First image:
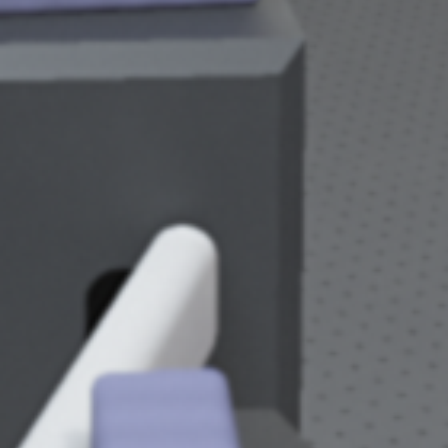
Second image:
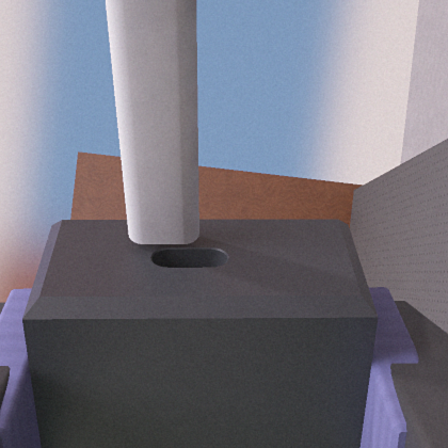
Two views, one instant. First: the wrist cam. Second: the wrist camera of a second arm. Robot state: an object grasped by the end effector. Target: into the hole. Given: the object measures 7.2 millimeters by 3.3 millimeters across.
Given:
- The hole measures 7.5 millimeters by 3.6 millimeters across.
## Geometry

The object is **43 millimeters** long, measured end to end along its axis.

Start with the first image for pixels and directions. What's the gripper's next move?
Swing the object's back end 14° right and 3° away from the camera, pivoting on its tip. Shift the object 3 mm left and 2 mm away from the camera. Then slide it straight in.
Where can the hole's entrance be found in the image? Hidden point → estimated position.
(121, 339)
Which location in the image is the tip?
(183, 295)
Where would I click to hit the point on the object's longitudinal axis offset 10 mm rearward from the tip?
(145, 361)
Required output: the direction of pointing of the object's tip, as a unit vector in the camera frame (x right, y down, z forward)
[0.20, -0.33, 0.92]
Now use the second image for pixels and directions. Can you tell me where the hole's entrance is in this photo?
(189, 257)
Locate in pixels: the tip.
(164, 233)
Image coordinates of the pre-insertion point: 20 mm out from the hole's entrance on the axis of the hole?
(187, 57)
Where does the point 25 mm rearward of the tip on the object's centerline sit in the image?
(151, 3)
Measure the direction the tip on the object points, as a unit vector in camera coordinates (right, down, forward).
[-0.01, 0.68, 0.73]
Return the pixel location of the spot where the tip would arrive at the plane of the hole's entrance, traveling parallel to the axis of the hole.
(164, 241)
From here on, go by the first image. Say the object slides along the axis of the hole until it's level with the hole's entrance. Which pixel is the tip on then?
(181, 289)
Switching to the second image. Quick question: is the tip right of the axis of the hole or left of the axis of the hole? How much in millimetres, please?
Left, 3 mm
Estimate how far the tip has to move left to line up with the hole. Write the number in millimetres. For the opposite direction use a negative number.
-3
